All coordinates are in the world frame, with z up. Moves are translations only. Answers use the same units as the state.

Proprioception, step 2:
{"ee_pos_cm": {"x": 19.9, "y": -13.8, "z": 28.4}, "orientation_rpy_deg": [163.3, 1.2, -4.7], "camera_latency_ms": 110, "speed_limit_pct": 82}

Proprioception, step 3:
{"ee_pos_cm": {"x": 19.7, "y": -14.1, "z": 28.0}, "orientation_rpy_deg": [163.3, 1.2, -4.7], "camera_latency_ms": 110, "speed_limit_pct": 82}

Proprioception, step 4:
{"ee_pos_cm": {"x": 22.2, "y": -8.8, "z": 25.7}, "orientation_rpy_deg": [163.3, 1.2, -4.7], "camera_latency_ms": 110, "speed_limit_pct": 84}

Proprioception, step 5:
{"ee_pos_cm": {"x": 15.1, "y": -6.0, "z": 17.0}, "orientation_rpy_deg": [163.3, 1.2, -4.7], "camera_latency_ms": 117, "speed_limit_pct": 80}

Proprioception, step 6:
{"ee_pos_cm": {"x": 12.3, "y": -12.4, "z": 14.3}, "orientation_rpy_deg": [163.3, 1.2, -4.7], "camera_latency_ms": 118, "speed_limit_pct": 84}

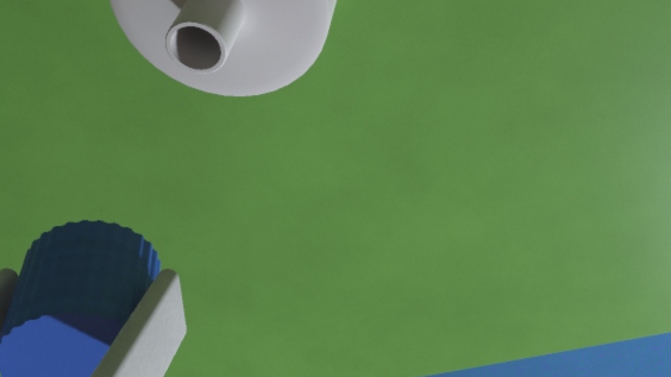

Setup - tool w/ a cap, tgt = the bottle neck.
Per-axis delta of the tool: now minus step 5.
{"x": -2.8, "y": -6.4, "z": -2.7}
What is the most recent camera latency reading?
118 ms
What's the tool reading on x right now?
12.3
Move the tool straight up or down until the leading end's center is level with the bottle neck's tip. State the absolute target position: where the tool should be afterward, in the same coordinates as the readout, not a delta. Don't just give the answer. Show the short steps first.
Now at {"x": 12.3, "y": -12.4, "z": 14.3}
Move by {"x": 0.0, "y": 0.0, "z": -6.6}
x: 12.3 + 0.0 = 12.3
y: -12.4 + 0.0 = -12.4
z: 14.3 - 6.6 = 7.7
So: {"x": 12.3, "y": -12.4, "z": 7.7}
